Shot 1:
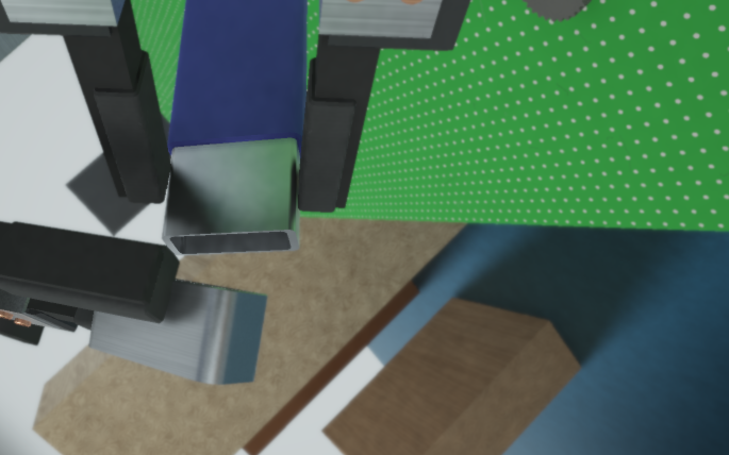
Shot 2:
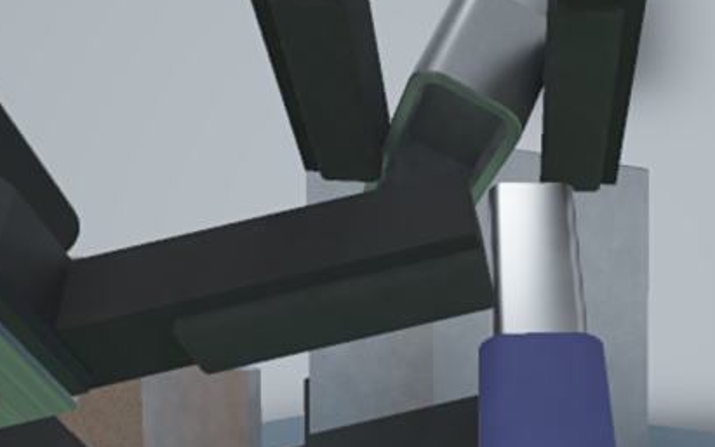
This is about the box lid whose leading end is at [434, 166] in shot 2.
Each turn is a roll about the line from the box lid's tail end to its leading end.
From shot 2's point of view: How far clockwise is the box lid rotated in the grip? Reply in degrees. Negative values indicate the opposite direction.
21
